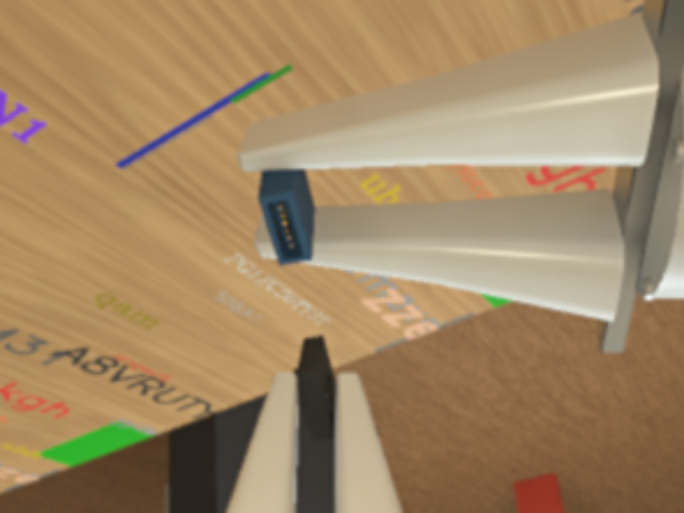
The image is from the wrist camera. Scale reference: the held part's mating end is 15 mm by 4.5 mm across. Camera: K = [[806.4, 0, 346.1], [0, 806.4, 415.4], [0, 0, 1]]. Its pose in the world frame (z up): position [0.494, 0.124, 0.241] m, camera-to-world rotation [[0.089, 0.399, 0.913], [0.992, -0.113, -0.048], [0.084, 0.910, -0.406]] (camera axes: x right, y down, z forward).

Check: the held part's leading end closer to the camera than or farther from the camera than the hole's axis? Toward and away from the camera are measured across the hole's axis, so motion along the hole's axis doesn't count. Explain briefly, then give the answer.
Leading end at [321, 365], hole at [285, 230]
Gap along the axis ≈ 28.9 mm
Pushed straight in, it lands at [324, 284]
Its miss has a component of 50.7 px farther from the camera
Scale that way ≈ 3.58 px/mm
Offset = 50.7 / 3.58 = 14.2 mm
=> Farther
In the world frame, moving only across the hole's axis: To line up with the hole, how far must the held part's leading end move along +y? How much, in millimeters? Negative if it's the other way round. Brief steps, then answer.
Move right ≈ -9.7 mm, along [0.17, 0.98, 0.12]
Move farther from the camera ≈ -14.1 mm, along [0.92, -0.20, 0.34]
y: -9.7 × 0.98 + -14.1 × -0.2 = -6.7 mm
=> -6.7
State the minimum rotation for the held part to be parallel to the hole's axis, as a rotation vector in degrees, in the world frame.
[-2, 11, 0]
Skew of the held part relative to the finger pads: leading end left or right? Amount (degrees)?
Right, 5°
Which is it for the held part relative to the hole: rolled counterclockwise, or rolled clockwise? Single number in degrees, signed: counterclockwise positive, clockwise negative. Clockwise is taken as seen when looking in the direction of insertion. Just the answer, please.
1
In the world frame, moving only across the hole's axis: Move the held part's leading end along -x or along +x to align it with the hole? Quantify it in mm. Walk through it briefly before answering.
Move right ≈ -9.7 mm, along [0.17, 0.98, 0.12]
Move farther from the camera ≈ -14.1 mm, along [0.92, -0.20, 0.34]
x: -9.7 × 0.17 + -14.1 × 0.92 = -14.6 mm
=> -x, 14.6 mm
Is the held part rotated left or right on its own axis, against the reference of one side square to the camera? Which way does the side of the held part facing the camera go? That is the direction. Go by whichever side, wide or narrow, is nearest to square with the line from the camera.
Left
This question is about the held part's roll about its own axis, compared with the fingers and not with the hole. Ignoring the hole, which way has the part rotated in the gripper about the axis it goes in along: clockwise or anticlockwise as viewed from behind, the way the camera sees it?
anticlockwise
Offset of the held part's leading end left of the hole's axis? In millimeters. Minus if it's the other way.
-9.7
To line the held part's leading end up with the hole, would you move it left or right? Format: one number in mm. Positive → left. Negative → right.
9.7
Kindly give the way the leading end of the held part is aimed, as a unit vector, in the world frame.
[0.52, 0.09, -0.85]
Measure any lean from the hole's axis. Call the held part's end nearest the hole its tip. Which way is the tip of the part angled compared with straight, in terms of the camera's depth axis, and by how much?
Away from the camera, 10°
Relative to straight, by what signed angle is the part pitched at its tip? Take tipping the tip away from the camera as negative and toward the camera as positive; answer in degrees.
-10°
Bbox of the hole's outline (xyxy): [266, 199, 304, 260]
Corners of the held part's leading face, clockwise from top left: [302, 337], [323, 334], [339, 393], [319, 395]
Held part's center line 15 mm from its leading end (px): [314, 405]
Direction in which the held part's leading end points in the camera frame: [0.06, -0.58, 0.81]
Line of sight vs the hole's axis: 33°
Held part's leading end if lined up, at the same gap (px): [277, 310]
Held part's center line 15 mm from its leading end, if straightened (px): [319, 415]
